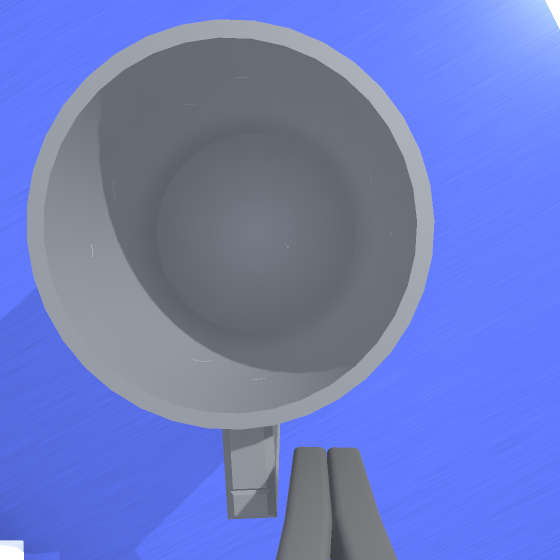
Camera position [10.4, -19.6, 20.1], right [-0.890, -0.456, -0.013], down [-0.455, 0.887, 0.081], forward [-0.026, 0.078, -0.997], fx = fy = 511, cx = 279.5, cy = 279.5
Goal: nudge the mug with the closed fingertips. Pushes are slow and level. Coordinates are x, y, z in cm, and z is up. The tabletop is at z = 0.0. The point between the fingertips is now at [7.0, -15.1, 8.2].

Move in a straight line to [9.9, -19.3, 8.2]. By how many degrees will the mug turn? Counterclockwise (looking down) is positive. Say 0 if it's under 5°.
16

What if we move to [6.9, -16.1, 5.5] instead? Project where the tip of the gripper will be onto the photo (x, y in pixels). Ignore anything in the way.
[337, 401]

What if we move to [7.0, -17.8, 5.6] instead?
[362, 349]
